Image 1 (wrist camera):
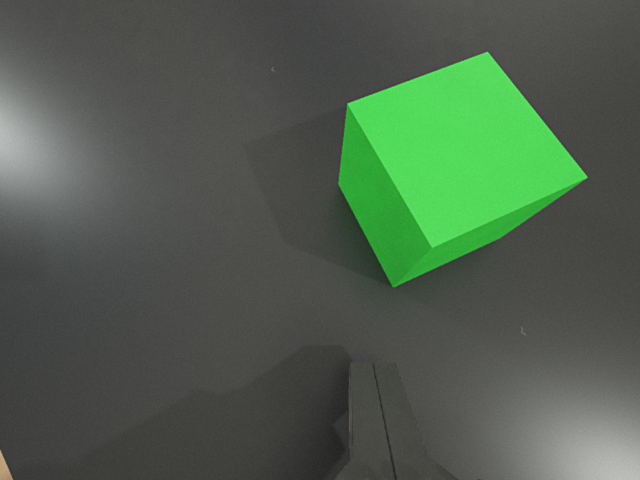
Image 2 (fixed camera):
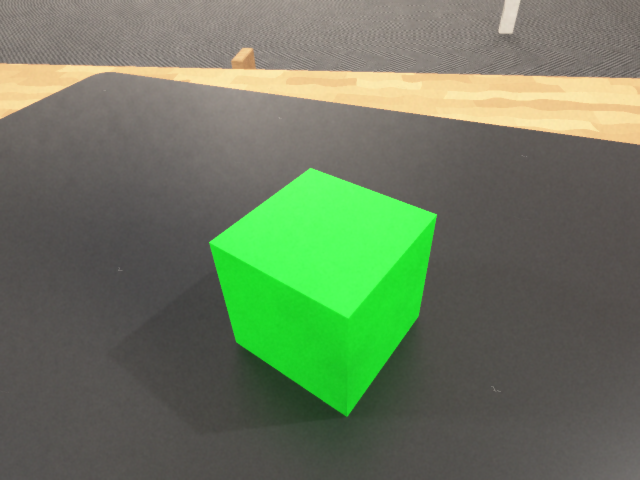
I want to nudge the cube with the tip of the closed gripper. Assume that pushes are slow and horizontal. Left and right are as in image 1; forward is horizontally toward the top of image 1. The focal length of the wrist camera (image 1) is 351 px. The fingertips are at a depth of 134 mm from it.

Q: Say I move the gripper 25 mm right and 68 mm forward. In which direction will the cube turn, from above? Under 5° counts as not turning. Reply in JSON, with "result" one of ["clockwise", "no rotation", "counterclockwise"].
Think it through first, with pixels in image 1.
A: The push goes from (371, 381) to (418, 218).
In image 1, it goes mostly up.
The center of mass is at (435, 181). Projected to the push's height, it's at (425, 196).
The push's line passes through the center of mass.
Pushing up, through the center of mass, slides it with almost no turn.
Answer: {"result": "no rotation"}

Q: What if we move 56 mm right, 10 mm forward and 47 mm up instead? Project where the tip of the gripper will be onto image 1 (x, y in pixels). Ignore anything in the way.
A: (606, 350)

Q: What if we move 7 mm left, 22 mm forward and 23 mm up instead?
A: (356, 314)

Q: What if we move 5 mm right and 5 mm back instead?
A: (385, 395)
